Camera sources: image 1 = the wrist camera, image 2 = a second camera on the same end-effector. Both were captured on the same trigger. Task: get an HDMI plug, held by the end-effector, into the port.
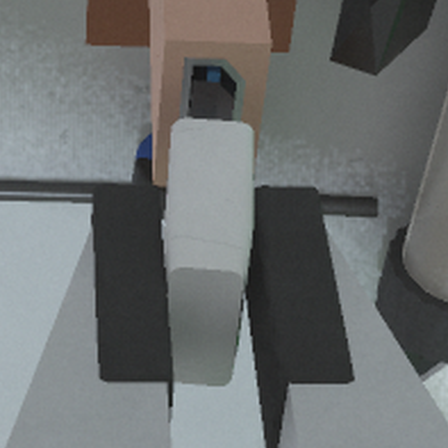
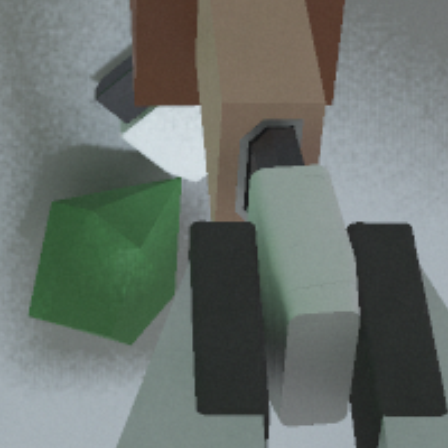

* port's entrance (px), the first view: (210, 117)
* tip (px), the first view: (209, 130)
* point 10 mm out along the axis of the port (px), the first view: (214, 180)
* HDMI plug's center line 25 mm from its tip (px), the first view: (202, 302)
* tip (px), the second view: (269, 176)
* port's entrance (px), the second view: (267, 175)
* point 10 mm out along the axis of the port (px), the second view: (276, 237)
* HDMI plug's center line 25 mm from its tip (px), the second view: (312, 344)
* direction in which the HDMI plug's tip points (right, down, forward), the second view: [-0.11, -0.61, 0.78]
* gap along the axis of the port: 1.2 mm
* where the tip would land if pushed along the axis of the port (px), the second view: (268, 169)
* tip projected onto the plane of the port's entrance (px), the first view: (208, 123)
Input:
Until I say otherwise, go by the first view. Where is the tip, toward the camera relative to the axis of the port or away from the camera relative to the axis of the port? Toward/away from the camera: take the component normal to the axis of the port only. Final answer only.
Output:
away
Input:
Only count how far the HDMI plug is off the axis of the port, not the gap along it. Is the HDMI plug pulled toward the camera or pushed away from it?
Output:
pushed
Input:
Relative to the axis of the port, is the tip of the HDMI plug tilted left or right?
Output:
right
